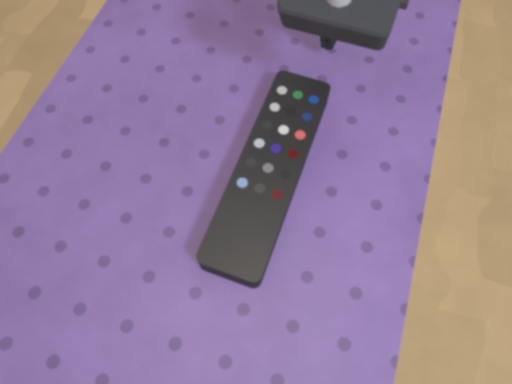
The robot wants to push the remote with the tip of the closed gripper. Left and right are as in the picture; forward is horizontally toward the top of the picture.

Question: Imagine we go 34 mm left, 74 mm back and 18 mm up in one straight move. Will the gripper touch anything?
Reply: No
